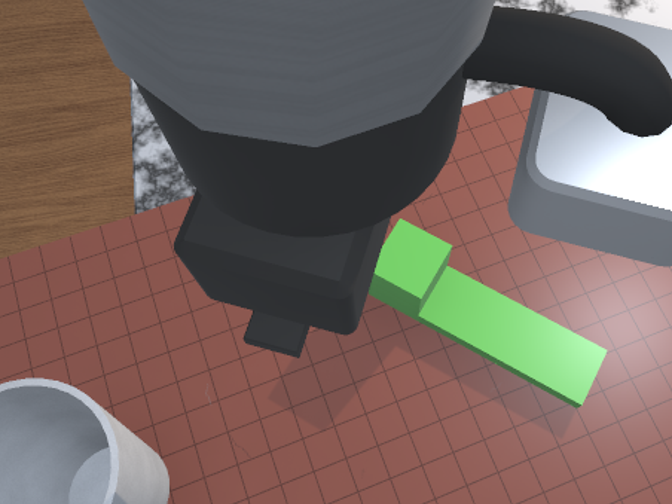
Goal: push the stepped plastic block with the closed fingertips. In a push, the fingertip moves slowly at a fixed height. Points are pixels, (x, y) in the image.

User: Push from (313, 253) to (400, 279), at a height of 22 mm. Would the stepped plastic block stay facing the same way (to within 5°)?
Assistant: Yes.
